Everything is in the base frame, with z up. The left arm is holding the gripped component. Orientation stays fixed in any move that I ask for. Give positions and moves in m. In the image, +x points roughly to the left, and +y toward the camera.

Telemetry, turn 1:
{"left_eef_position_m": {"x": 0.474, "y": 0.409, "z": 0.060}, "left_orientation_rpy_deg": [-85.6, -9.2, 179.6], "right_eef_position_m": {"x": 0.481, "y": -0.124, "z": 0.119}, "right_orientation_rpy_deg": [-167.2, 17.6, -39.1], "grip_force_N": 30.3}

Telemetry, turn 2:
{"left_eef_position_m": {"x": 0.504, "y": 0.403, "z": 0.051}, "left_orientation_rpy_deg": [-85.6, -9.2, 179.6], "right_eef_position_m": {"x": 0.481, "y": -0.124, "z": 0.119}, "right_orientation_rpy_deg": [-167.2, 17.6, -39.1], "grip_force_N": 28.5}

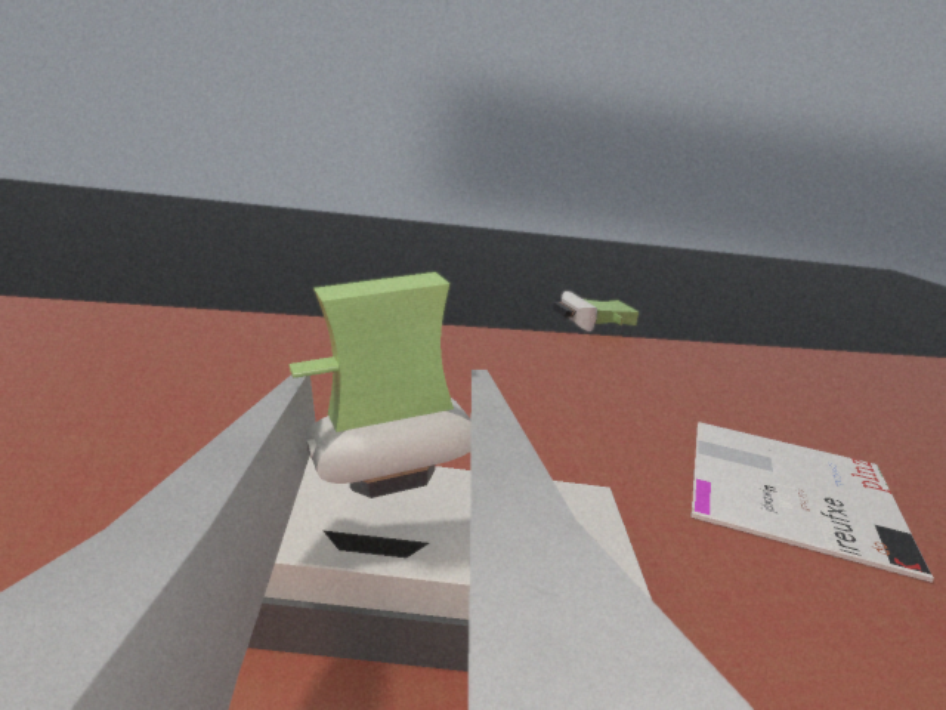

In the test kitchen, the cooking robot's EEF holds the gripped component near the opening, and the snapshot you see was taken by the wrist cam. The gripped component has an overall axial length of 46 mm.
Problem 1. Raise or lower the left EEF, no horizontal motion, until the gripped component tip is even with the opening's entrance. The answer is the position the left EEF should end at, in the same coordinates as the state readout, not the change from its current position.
{"x": 0.504, "y": 0.403, "z": 0.039}
